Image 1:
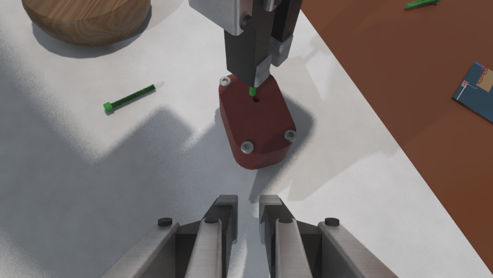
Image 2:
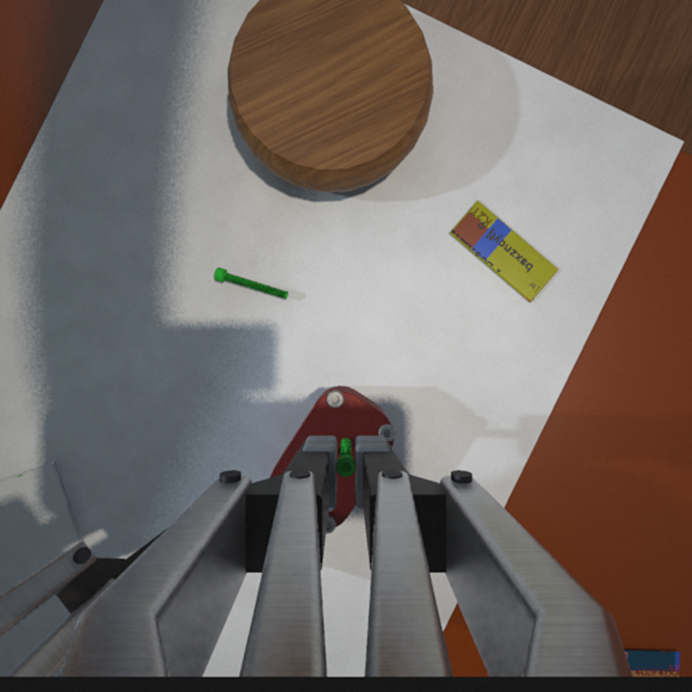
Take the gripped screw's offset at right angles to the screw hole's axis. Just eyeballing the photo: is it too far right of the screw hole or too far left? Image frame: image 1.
It's too far left.
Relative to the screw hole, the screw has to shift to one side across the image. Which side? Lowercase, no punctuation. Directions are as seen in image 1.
right
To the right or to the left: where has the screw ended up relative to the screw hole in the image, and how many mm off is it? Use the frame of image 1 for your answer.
To the left, 2.7 mm
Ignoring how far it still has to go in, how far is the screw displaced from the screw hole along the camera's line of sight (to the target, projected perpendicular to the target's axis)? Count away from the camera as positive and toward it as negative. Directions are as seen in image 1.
+2.7 mm
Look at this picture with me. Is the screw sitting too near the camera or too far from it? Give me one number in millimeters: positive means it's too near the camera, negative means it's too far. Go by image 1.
-2.7 mm
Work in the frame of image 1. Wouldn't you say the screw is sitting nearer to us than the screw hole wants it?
No
